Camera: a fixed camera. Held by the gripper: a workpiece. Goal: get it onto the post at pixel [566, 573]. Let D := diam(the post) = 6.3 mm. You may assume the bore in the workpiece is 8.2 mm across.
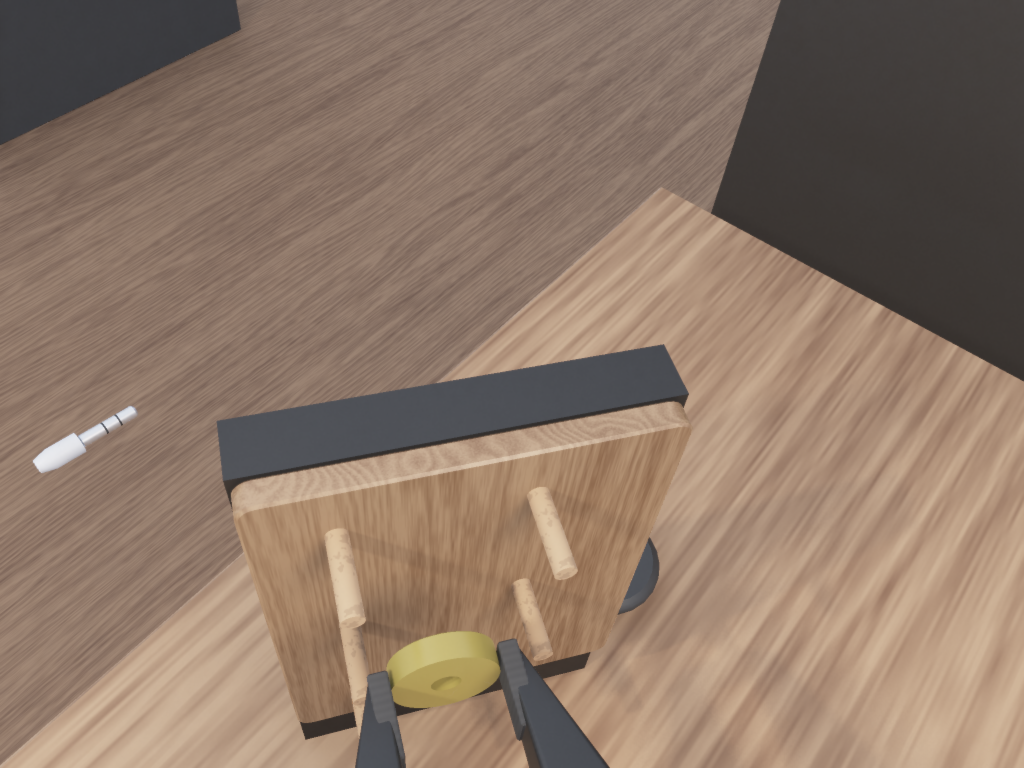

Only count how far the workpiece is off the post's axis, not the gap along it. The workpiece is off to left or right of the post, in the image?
Left
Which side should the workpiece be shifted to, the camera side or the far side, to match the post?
The camera side, 18.0 mm.
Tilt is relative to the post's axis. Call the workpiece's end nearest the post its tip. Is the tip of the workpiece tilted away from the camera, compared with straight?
Yes
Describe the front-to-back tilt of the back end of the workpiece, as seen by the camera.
Leaning toward the camera
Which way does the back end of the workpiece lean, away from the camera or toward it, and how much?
Toward the camera, 3 degrees.
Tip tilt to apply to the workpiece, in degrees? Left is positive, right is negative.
+2°
